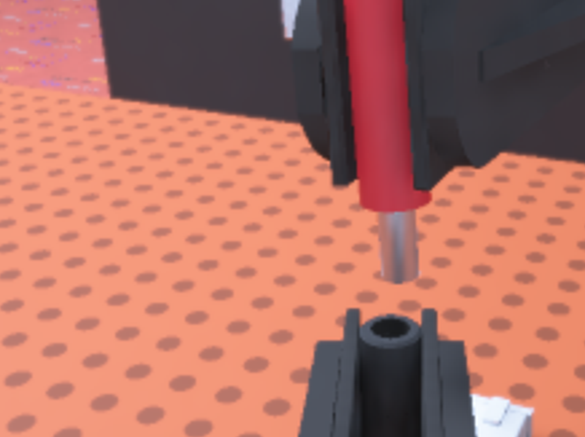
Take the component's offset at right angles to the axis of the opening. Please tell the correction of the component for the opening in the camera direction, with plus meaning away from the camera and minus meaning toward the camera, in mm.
+6 mm
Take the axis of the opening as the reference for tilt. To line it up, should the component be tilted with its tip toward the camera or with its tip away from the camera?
Tilt it 4.5° with its tip away from the camera.
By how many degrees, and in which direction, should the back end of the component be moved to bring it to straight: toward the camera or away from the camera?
4.5°, toward the camera
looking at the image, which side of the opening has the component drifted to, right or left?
right
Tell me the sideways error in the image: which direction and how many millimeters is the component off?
Right, 1 mm
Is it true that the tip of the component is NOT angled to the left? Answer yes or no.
yes
